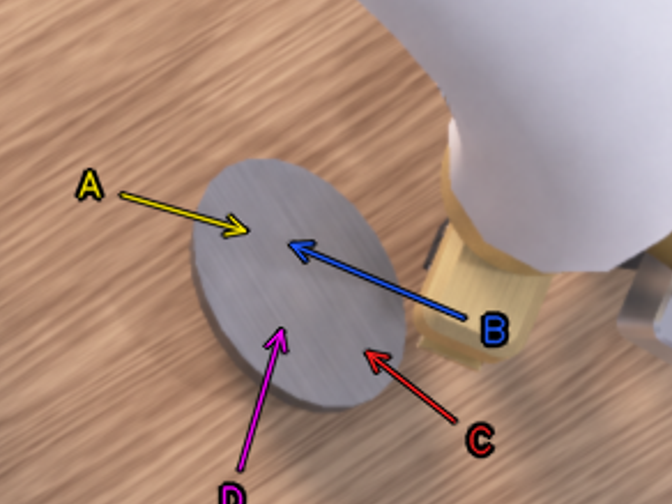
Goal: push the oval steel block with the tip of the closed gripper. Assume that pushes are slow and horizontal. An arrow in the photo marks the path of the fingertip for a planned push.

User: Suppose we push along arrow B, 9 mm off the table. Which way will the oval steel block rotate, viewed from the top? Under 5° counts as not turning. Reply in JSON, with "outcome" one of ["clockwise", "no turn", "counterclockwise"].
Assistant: {"outcome": "counterclockwise"}
